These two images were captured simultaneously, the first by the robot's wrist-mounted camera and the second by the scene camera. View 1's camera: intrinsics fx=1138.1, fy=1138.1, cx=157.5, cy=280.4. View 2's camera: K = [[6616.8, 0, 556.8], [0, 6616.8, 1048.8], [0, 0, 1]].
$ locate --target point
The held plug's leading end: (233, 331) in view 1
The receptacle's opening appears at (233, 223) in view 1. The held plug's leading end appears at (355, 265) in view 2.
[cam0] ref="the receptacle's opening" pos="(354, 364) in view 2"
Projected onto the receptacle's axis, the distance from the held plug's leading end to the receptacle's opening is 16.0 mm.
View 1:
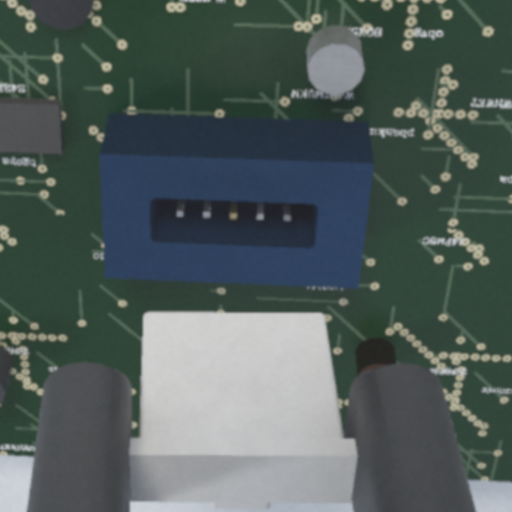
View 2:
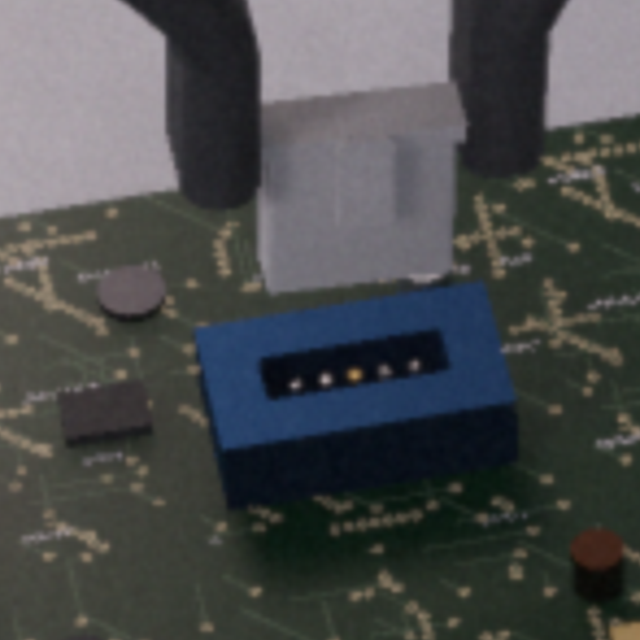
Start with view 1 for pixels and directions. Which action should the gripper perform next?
Tilt the held plug's back end 4° to the left, pivoting on its leading end. Shift the held plug 2.3 mm toward the viewer. Then slide it straight in.
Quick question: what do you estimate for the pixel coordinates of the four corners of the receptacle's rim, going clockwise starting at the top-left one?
(149, 197), (318, 204), (314, 248), (150, 242)
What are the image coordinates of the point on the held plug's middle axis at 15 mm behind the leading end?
(239, 438)
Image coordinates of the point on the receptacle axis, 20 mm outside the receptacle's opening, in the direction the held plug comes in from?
(227, 340)
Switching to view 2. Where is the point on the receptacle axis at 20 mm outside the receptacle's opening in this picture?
(344, 219)
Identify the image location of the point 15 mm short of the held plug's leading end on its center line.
(357, 152)
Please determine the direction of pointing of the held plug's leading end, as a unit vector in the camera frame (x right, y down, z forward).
[-0.04, 0.62, 0.78]
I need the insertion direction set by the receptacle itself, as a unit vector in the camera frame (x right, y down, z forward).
[0.02, 0.61, 0.79]
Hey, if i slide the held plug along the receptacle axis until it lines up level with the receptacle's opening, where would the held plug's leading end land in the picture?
(363, 380)
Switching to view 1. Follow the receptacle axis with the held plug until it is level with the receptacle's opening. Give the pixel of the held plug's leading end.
(236, 240)
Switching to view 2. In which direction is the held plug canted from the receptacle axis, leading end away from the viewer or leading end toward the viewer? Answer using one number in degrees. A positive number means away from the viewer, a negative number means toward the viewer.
0
